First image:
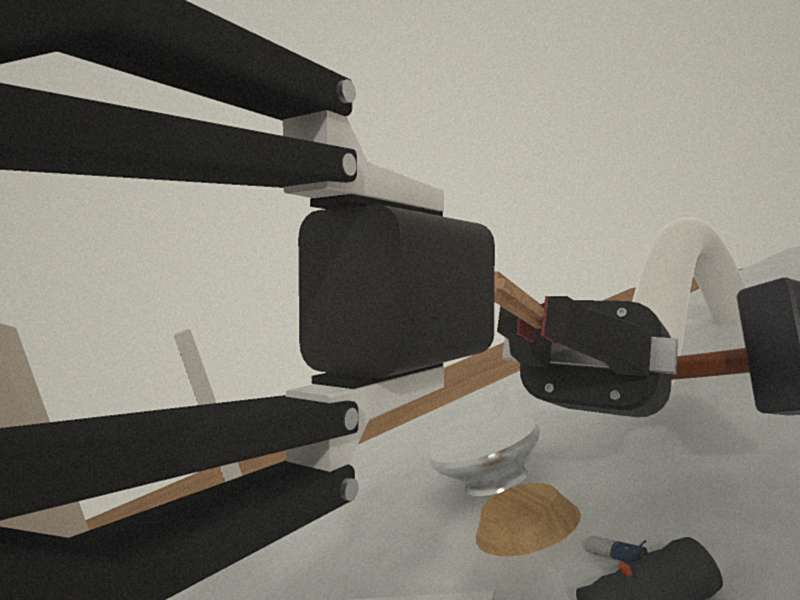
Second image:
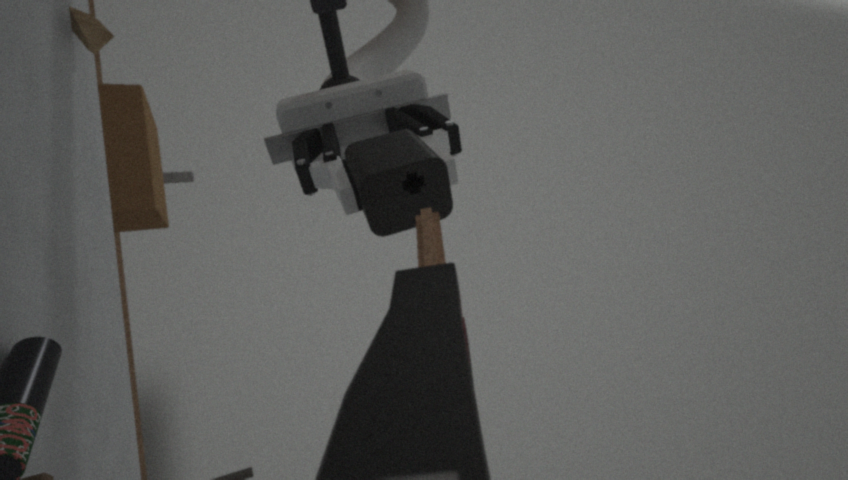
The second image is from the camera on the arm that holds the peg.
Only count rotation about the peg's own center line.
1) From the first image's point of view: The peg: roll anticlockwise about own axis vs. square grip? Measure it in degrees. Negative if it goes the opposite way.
0

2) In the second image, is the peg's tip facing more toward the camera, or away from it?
Away
